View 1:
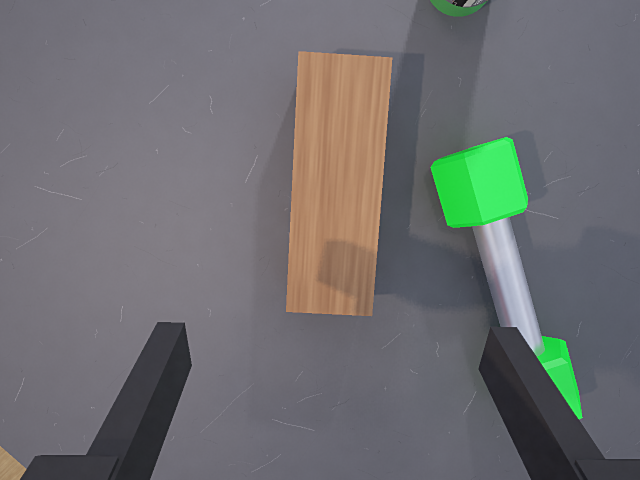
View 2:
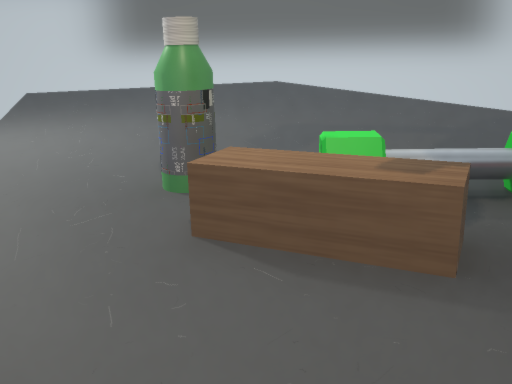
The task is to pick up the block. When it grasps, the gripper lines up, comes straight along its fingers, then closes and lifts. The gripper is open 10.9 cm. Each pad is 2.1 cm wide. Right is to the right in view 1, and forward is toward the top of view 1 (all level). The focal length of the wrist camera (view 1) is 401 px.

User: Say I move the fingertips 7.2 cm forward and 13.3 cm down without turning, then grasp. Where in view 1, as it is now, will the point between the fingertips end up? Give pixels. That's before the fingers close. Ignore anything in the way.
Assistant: (325, 165)

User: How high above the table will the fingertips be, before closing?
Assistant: 1.8 cm

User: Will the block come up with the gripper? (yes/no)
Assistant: yes
